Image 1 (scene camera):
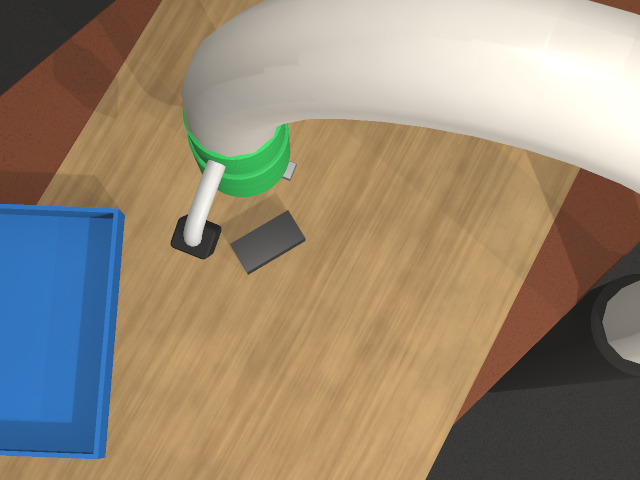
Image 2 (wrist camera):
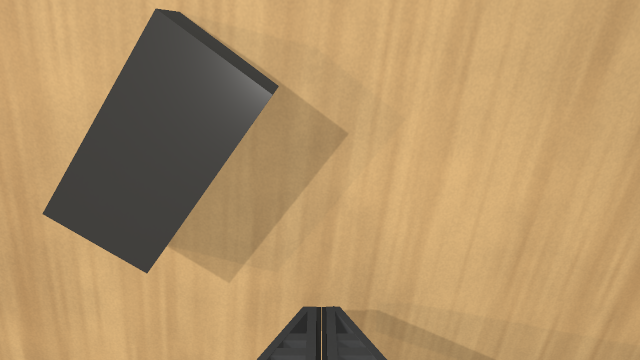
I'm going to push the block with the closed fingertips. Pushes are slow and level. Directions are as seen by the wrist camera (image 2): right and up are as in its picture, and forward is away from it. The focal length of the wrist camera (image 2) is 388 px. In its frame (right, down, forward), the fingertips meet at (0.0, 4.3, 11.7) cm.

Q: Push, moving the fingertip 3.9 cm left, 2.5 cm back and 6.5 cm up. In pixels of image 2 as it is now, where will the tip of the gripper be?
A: (155, 85)

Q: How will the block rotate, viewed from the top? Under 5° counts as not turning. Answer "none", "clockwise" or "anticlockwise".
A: anticlockwise
